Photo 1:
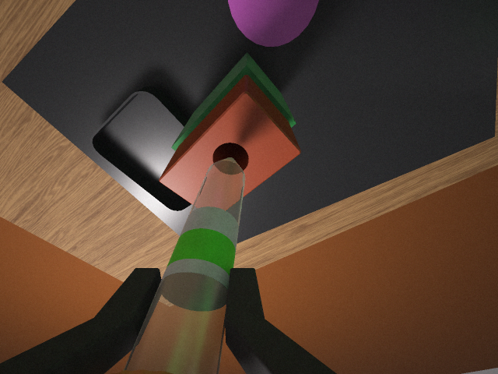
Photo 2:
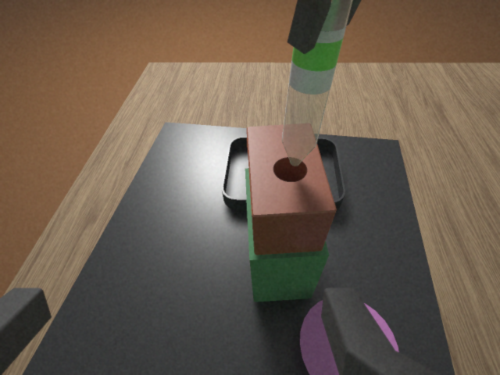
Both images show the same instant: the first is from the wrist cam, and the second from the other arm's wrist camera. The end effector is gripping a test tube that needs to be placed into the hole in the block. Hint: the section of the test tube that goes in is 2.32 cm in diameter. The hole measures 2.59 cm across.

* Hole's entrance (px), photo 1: (230, 159)
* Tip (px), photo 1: (230, 161)
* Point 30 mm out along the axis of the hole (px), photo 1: (227, 183)
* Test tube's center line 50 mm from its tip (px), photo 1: (217, 209)
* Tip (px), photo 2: (294, 163)
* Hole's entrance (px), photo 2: (290, 169)
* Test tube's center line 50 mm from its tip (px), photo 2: (306, 102)
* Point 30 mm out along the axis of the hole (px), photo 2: (293, 138)
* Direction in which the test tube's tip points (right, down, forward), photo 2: [-0.01, 0.66, 0.75]
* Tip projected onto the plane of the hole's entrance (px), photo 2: (293, 171)
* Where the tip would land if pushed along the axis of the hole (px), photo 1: (231, 154)

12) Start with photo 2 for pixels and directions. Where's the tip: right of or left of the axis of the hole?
Right

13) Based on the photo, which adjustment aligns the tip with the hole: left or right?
Left

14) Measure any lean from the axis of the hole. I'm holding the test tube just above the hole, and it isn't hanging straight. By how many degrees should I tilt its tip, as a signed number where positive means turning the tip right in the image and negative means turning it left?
3°

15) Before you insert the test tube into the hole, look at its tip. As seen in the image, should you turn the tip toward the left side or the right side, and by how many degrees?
The right side, 3 degrees

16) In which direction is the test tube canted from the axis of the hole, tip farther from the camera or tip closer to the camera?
Closer

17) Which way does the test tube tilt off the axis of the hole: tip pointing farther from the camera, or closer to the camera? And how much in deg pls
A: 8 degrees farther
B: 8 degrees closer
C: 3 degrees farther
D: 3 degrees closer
D
